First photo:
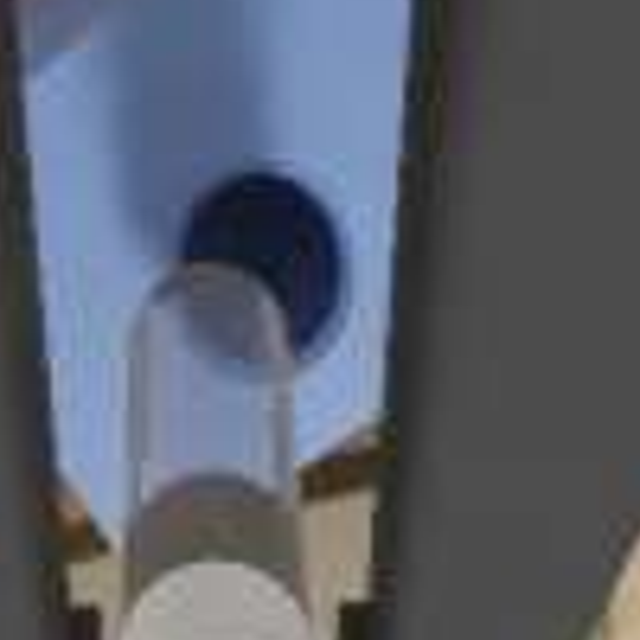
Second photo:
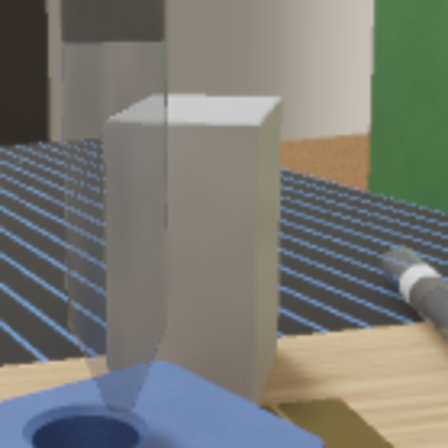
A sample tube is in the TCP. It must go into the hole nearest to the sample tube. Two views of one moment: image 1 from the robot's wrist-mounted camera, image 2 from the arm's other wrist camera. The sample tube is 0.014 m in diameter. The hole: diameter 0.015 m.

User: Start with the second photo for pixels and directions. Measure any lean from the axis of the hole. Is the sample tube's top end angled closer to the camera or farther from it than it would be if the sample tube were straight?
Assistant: It's angled farther from the camera.
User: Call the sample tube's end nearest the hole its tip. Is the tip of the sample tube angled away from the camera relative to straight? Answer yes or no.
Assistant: no
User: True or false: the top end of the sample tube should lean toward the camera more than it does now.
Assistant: True
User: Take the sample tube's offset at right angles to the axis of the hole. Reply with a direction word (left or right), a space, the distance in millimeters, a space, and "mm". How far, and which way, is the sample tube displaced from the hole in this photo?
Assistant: right 4.9 mm
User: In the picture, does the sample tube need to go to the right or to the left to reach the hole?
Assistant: It needs to go to the left.
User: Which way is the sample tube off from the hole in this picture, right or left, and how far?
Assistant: Right, 4.9 mm
